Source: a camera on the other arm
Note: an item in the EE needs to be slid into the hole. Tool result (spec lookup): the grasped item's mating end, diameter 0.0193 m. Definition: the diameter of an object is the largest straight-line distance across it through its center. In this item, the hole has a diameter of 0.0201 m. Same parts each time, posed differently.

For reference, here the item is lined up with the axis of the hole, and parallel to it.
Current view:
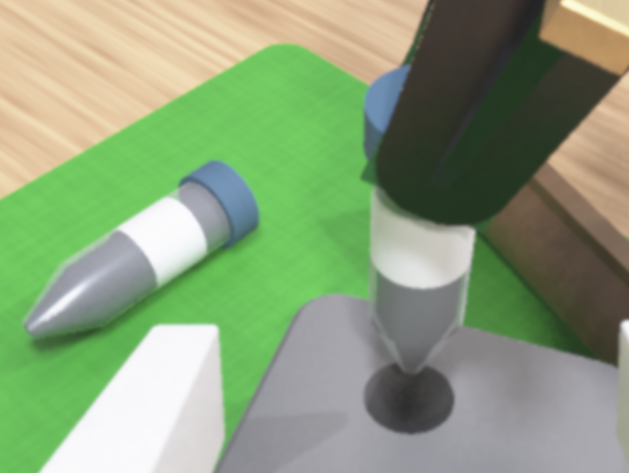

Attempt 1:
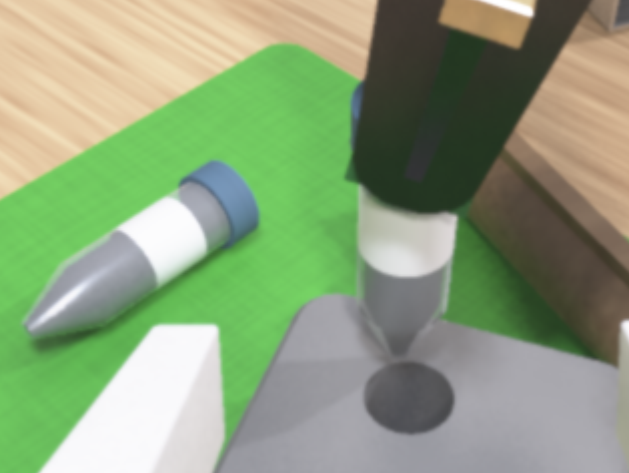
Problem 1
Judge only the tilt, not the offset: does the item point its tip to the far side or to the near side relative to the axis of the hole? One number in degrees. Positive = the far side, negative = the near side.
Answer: 0
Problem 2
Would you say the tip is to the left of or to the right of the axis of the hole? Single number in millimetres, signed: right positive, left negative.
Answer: -3.1
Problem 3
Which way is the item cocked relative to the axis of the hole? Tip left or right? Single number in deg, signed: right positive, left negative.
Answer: 0
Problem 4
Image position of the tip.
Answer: (398, 351)
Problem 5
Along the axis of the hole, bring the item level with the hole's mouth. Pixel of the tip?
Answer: (397, 358)

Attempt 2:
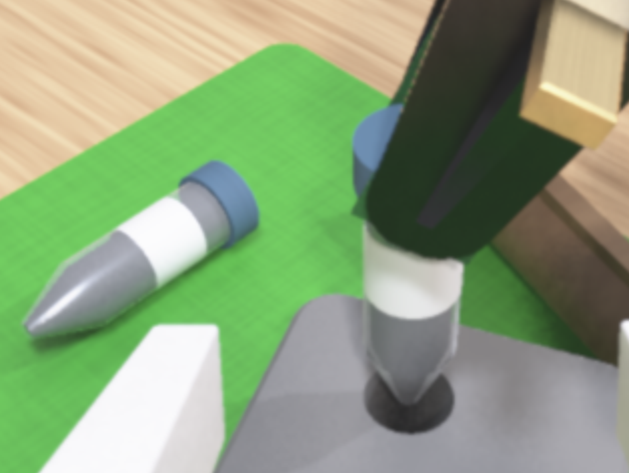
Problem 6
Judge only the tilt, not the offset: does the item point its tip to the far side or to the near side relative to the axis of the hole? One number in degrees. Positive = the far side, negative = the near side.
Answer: -3
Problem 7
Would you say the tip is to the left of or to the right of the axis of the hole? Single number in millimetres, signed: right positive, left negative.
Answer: -0.2
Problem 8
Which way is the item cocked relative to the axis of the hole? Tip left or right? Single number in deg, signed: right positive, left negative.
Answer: 2
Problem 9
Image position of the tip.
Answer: (408, 396)
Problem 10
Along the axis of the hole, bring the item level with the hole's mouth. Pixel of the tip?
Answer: (408, 396)

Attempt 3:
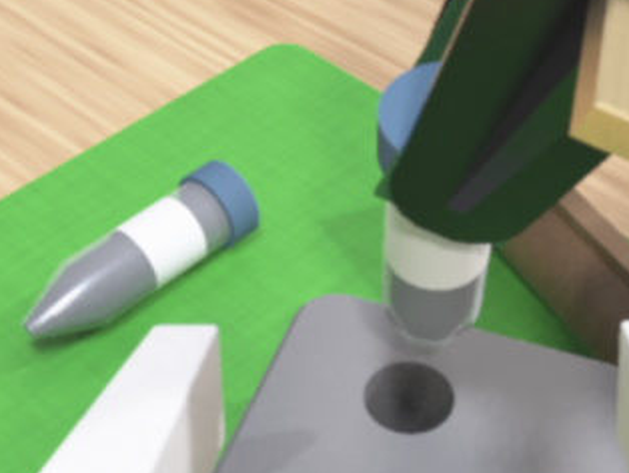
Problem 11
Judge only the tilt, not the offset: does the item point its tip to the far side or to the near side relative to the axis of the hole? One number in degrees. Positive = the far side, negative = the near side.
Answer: 8
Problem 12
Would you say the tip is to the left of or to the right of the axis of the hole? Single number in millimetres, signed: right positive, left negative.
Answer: 2.8
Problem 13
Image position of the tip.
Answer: (426, 346)
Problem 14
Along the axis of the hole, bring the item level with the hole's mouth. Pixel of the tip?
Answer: (421, 399)

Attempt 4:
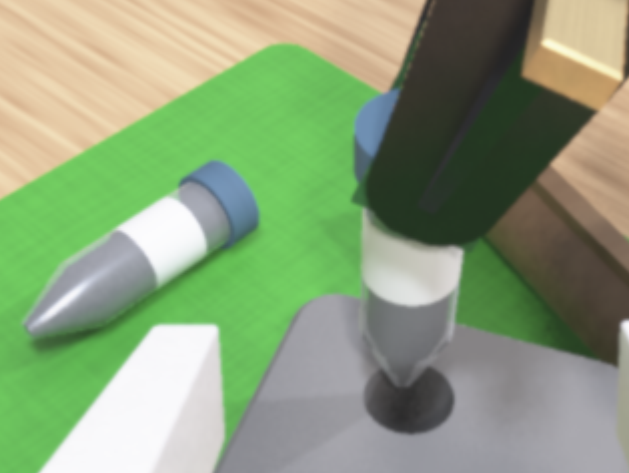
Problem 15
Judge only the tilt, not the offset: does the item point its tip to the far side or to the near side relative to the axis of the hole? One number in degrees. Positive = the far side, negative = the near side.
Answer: 0
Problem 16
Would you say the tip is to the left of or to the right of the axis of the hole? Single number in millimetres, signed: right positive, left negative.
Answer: -1.7
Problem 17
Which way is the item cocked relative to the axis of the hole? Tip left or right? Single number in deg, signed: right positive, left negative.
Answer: 0
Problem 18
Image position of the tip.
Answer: (402, 378)
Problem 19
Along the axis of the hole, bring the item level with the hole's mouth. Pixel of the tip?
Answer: (401, 391)

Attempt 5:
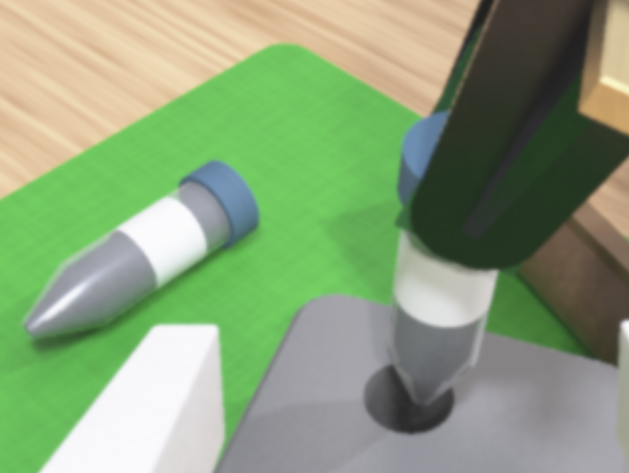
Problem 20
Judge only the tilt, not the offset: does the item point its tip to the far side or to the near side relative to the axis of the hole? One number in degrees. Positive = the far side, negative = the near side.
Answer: 0
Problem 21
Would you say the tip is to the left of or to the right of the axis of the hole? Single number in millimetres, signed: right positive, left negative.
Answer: 3.0
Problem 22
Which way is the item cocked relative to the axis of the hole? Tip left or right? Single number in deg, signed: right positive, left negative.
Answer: -3
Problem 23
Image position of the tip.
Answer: (422, 396)
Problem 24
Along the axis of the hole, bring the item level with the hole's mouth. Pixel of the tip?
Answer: (422, 400)

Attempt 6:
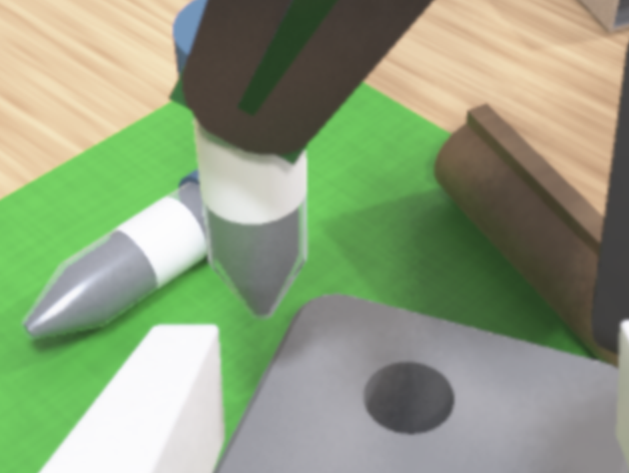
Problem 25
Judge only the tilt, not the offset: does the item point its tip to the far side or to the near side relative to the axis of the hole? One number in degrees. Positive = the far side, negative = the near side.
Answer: 0
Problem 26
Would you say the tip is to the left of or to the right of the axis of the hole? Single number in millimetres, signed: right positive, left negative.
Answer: -31.4
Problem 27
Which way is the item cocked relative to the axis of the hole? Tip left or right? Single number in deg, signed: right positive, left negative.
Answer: 0
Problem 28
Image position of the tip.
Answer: (261, 311)
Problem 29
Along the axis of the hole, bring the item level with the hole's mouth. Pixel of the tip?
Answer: (265, 382)

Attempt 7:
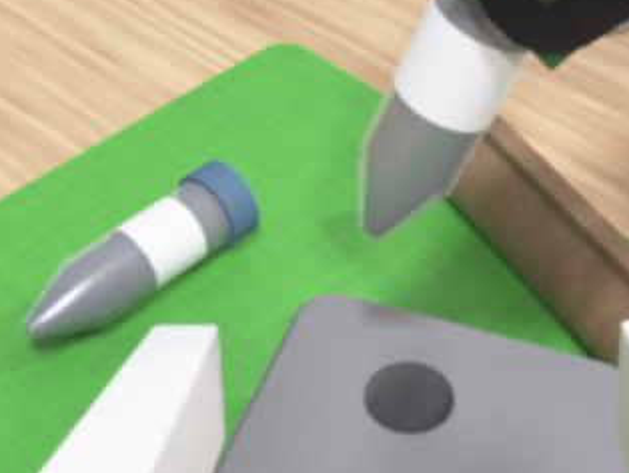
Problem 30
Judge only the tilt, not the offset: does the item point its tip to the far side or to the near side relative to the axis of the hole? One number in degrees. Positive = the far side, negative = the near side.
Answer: -5
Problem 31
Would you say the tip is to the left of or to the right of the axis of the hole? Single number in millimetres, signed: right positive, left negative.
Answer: -9.8
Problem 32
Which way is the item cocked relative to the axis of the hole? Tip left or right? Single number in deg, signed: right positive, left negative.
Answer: -20
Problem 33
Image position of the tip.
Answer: (371, 232)
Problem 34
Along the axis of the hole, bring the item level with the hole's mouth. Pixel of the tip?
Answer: (366, 369)
